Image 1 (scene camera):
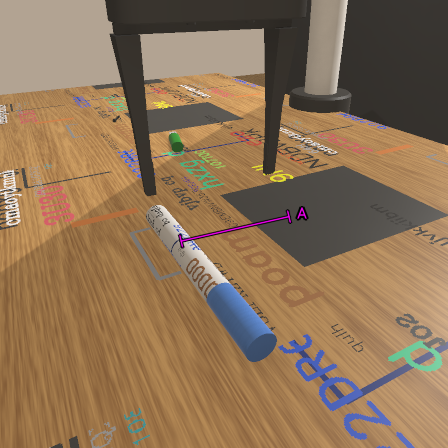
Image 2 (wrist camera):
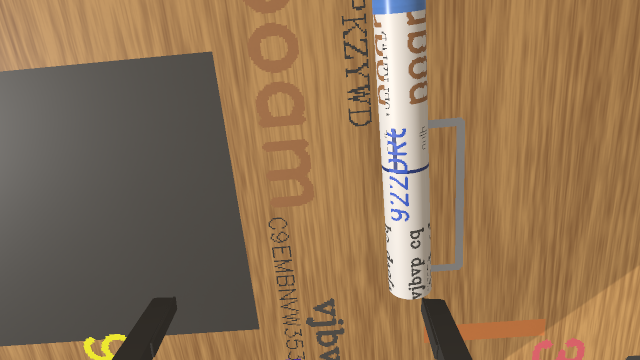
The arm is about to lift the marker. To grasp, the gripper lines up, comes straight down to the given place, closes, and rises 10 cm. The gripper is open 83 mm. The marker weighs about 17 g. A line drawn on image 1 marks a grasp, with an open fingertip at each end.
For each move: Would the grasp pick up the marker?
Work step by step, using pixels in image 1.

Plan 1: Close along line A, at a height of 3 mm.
Open fingertips: (181, 241) and (288, 216)
Way in: a finger hits the marker at (173, 226).
Answer: No.
